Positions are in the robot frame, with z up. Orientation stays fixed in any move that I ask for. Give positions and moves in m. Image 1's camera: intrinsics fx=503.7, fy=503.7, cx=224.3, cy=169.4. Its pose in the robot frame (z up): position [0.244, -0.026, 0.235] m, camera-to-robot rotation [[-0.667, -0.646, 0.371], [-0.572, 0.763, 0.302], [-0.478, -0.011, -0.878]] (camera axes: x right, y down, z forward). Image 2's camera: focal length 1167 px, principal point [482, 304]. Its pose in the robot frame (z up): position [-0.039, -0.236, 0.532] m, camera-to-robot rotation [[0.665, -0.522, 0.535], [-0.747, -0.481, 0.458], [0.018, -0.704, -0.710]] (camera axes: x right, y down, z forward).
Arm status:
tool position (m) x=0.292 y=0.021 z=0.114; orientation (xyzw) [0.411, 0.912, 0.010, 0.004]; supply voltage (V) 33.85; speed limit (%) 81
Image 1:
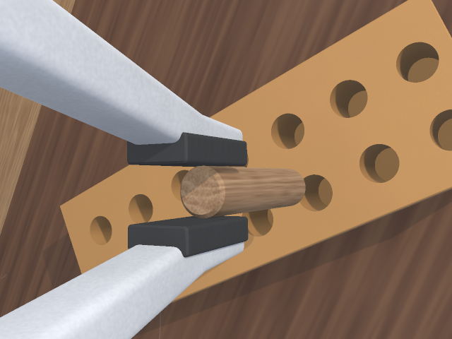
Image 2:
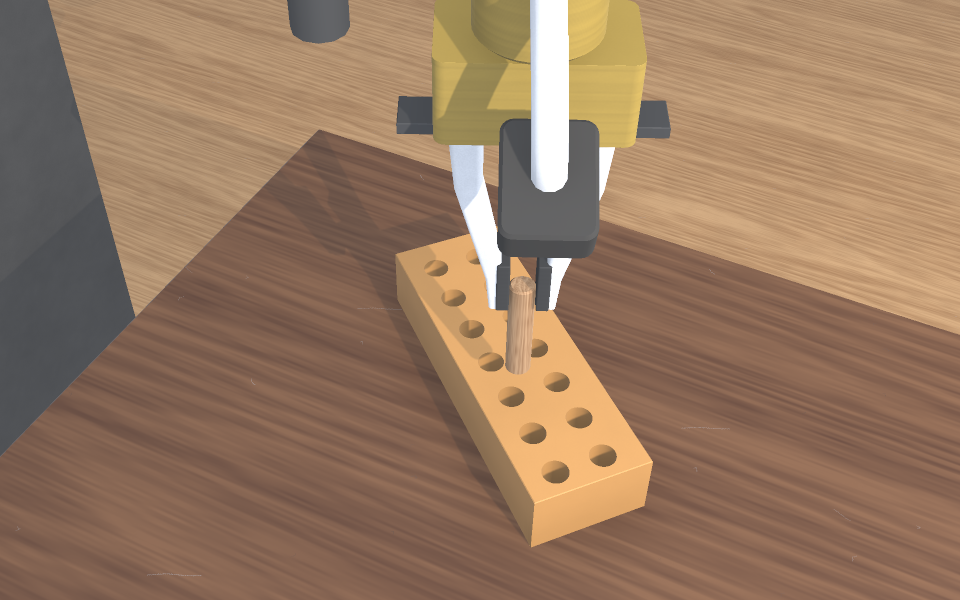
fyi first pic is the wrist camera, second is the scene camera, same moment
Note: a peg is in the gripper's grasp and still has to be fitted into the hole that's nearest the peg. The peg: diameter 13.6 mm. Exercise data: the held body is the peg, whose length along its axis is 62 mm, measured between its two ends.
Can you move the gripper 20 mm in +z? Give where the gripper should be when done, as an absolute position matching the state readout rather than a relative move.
x=0.292 y=0.021 z=0.134
